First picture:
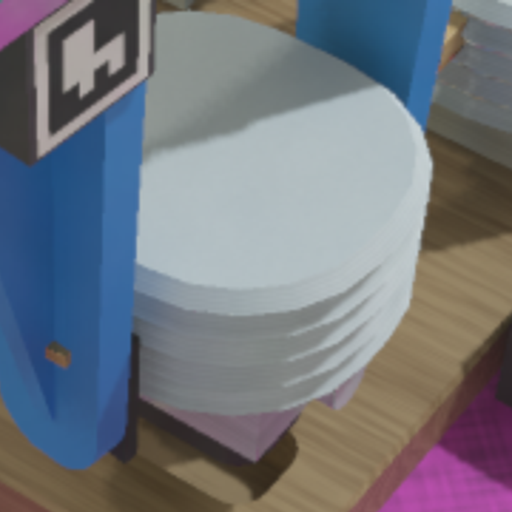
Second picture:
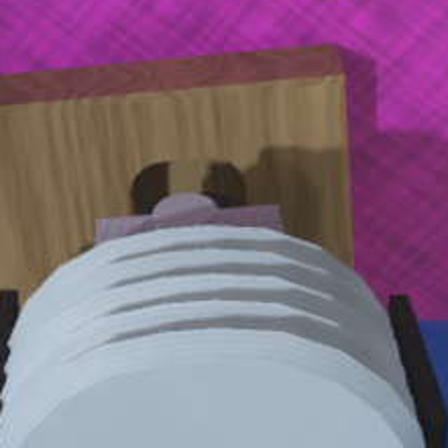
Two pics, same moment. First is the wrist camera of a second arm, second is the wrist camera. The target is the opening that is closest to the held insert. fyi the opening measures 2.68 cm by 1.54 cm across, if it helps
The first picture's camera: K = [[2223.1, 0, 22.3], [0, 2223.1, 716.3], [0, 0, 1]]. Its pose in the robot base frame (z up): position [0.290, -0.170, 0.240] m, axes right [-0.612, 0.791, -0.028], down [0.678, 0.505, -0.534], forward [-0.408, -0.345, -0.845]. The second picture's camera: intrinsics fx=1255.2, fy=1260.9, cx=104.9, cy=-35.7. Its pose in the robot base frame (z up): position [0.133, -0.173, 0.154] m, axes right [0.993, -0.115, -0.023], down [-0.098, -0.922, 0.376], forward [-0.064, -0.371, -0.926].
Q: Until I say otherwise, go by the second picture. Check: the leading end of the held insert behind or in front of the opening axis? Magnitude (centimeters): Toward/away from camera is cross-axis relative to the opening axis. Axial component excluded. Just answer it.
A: 0.0 cm
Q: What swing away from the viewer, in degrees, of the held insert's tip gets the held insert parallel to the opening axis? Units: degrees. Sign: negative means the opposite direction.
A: 0
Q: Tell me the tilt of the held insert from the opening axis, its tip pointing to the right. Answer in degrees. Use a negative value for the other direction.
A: 0
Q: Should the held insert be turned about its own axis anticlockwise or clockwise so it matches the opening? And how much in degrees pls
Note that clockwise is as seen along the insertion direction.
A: 0°
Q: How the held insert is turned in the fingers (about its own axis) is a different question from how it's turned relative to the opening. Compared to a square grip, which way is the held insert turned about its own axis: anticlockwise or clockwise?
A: Anticlockwise
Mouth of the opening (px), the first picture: (195, 431)
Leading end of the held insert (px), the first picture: (197, 396)
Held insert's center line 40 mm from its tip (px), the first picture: (211, 168)
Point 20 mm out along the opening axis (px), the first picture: (201, 328)
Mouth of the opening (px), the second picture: (193, 245)
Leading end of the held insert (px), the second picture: (195, 276)
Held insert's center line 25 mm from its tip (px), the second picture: (204, 412)
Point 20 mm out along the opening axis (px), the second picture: (200, 342)
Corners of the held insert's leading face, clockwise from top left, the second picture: (130, 198), (243, 189), (257, 350), (151, 358)
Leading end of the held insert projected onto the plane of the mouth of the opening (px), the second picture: (193, 245)
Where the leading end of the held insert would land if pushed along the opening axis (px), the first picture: (195, 430)
